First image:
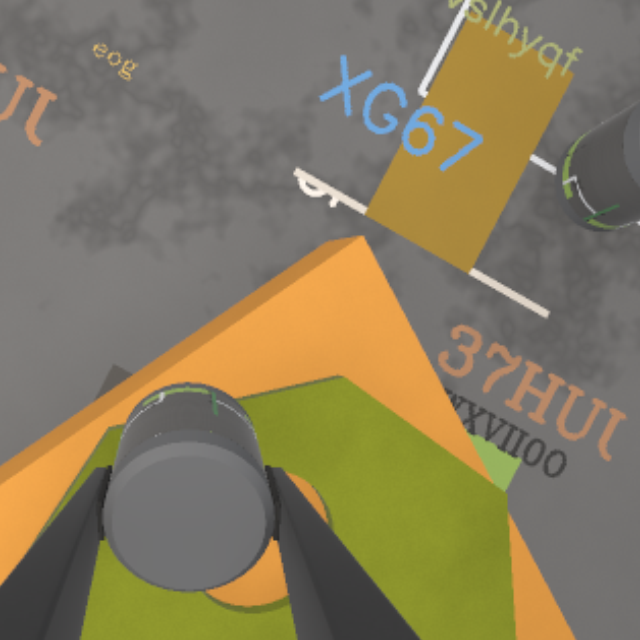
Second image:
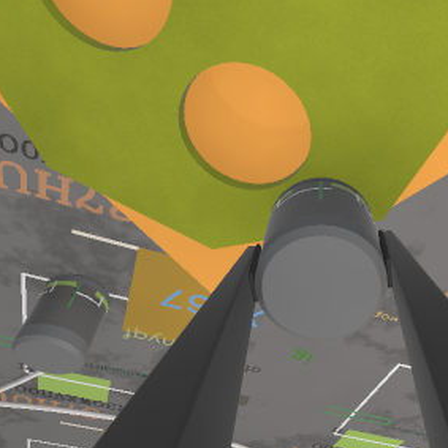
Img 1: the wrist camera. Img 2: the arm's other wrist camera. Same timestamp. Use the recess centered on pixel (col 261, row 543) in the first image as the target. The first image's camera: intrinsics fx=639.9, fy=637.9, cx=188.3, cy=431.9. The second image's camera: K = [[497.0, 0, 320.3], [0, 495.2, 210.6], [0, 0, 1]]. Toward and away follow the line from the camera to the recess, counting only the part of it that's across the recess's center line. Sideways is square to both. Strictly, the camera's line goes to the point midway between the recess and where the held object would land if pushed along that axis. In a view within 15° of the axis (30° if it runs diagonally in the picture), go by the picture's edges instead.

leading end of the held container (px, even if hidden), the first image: [188, 443]
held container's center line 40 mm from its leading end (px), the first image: [188, 522]
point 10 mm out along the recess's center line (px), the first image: [272, 557]
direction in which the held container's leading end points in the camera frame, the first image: [0.00, -0.37, 0.93]
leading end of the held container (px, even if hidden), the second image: [321, 224]
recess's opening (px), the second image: [243, 130]
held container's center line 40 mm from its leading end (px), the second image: [321, 286]
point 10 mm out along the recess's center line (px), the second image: [233, 143]
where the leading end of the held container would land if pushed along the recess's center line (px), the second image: [324, 213]
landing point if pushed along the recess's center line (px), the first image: [184, 437]
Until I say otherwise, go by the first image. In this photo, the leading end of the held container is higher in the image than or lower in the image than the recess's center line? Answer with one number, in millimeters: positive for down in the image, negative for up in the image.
-31.7
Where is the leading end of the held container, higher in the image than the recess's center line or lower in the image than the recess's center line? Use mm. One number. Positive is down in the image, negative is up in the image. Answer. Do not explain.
-31.7
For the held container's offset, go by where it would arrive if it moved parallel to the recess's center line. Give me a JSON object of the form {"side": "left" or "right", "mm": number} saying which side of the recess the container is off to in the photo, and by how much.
{"side": "left", "mm": 22.2}
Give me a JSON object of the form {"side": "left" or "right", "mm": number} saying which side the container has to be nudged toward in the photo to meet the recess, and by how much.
{"side": "right", "mm": 22.2}
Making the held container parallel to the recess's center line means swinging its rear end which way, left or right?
right
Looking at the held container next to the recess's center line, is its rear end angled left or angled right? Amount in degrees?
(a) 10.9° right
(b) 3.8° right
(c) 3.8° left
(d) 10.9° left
d
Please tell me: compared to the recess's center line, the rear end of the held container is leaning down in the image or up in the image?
down
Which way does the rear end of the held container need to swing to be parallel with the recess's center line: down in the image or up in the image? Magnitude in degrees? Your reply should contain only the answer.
up, 9.3°
